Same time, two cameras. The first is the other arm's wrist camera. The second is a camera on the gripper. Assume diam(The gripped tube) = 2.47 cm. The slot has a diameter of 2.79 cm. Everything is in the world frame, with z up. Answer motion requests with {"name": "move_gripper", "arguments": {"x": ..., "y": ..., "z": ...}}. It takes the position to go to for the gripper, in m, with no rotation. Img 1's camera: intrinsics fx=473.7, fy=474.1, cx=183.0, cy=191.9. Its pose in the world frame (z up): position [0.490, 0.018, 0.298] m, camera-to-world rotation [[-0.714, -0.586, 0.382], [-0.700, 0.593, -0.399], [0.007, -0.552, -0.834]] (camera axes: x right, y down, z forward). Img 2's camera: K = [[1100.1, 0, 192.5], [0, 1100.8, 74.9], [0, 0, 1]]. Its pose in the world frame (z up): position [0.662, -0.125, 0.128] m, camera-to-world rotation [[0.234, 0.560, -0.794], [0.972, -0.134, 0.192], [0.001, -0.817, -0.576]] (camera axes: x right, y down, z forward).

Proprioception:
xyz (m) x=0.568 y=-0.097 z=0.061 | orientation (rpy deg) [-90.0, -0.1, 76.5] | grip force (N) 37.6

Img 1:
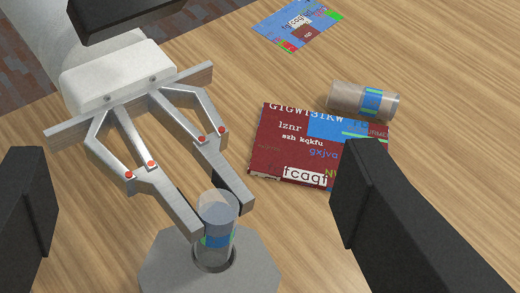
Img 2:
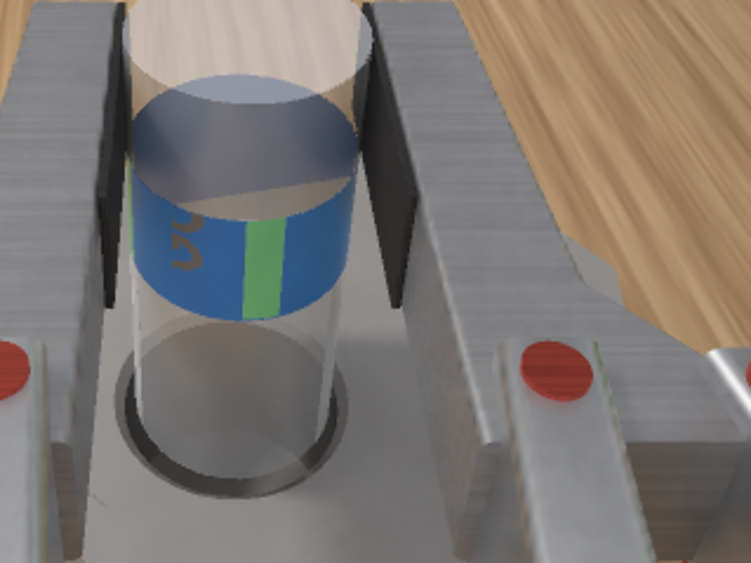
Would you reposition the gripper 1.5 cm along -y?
{"name": "move_gripper", "arguments": {"x": 0.568, "y": -0.112, "z": 0.061}}

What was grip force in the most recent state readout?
37.6 N

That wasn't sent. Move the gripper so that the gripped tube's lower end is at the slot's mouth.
{"name": "move_gripper", "arguments": {"x": 0.566, "y": -0.097, "z": 0.060}}
